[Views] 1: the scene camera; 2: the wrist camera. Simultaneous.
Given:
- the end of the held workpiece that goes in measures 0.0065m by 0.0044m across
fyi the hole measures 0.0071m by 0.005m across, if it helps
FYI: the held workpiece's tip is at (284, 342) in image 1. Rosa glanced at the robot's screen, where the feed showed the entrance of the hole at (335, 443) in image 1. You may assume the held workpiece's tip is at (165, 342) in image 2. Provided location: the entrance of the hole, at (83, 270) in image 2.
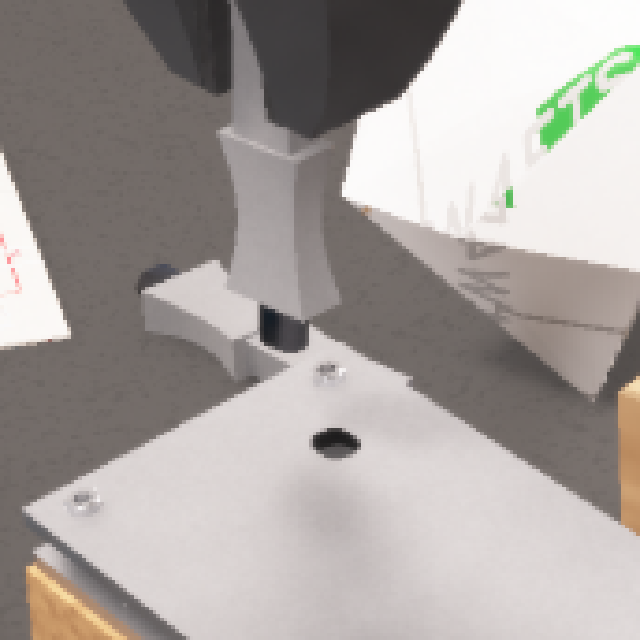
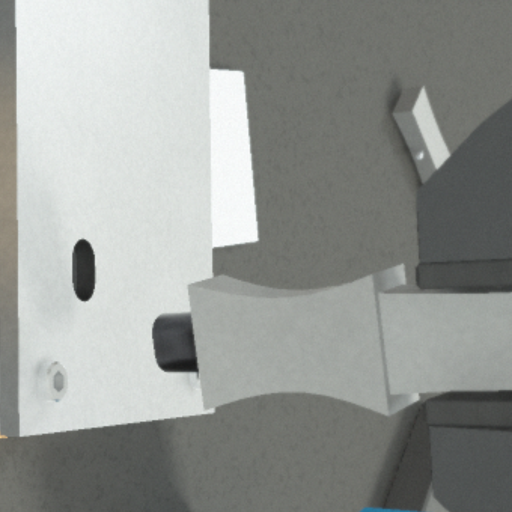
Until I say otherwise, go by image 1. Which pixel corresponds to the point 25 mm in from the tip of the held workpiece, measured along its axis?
(276, 152)
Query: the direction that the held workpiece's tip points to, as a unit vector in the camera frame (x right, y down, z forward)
[0.07, 0.89, 0.45]
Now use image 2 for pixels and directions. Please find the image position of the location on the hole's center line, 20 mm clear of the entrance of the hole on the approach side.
(247, 262)
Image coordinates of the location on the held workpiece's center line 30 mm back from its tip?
(428, 338)
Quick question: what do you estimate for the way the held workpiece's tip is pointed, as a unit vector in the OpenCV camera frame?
[-0.76, 0.04, 0.65]
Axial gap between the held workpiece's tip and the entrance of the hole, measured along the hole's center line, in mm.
11 mm
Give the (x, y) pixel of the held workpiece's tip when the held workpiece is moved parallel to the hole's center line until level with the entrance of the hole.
(82, 343)
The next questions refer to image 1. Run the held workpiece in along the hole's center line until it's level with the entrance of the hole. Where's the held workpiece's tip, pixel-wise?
(300, 414)
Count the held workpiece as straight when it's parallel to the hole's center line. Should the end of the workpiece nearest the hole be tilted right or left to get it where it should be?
right
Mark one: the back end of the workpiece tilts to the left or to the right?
right
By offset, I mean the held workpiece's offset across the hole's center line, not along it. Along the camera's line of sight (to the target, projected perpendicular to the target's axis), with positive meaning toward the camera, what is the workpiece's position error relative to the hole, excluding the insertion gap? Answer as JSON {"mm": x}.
{"mm": -8}
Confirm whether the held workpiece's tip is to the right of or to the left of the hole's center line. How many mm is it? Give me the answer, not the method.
left, 3 mm
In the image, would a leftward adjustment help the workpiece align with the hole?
No
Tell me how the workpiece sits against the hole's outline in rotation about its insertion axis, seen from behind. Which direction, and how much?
Counterclockwise, 11 degrees
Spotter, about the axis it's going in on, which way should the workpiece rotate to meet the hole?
Clockwise
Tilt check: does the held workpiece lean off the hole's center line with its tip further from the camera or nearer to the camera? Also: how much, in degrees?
nearer, 4°
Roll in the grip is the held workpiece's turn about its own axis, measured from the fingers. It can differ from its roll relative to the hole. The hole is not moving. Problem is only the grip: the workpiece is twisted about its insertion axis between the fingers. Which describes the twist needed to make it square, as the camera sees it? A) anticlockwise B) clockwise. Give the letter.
B
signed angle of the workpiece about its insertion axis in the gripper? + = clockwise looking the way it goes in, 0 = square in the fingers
-6°
